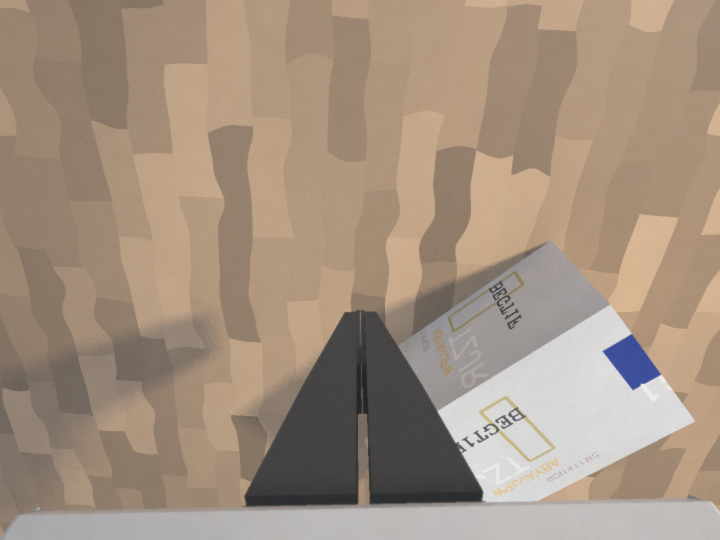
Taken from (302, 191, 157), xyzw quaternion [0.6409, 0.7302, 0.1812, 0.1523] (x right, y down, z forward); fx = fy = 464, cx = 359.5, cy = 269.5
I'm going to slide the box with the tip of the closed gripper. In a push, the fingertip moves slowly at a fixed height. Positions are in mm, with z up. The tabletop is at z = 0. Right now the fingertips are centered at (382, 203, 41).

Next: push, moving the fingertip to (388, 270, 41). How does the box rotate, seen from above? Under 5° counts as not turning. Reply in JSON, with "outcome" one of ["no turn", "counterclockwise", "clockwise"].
{"outcome": "clockwise"}
